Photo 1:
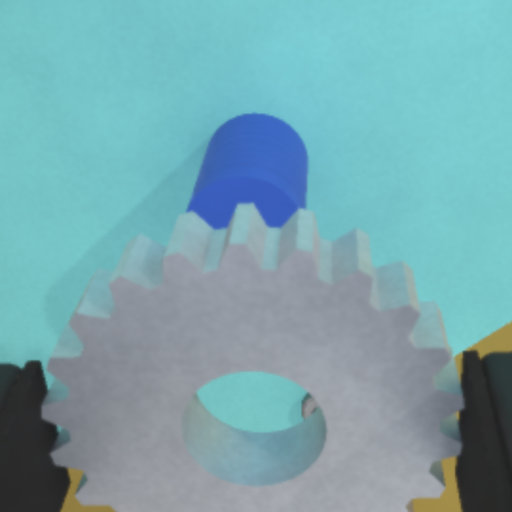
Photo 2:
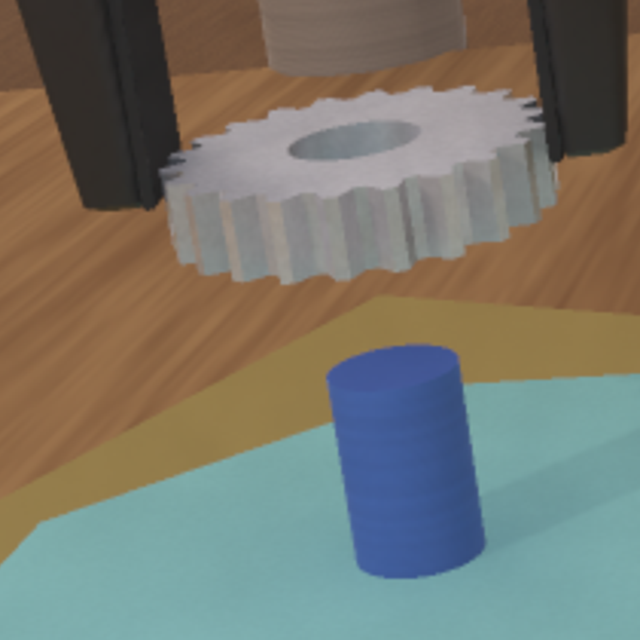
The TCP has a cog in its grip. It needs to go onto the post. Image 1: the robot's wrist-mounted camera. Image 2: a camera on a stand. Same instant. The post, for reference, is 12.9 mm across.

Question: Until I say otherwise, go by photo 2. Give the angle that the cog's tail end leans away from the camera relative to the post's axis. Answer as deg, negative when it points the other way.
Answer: -1
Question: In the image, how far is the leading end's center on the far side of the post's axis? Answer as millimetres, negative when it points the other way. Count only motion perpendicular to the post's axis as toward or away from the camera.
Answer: 10
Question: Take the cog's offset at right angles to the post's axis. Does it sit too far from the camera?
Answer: Yes.
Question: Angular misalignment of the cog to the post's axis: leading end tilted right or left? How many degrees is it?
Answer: 0°
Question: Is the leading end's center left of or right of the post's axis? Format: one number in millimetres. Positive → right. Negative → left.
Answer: 0
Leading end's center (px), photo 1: (260, 379)
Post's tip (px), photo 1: (244, 232)
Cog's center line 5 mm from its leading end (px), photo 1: (256, 411)
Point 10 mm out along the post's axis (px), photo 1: (235, 279)
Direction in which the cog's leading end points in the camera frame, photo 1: [0.00, -0.47, 0.88]
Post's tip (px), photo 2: (392, 367)
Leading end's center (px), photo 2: (366, 217)
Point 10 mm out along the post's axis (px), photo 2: (377, 268)
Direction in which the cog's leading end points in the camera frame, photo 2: [0.15, 0.95, 0.27]
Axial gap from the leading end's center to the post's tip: 12 mm
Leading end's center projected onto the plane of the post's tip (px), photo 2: (385, 335)
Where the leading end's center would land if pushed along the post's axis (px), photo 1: (267, 312)
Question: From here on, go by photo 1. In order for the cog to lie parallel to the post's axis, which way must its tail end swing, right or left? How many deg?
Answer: 0°
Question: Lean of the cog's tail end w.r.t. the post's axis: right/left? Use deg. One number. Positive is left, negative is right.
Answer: 0
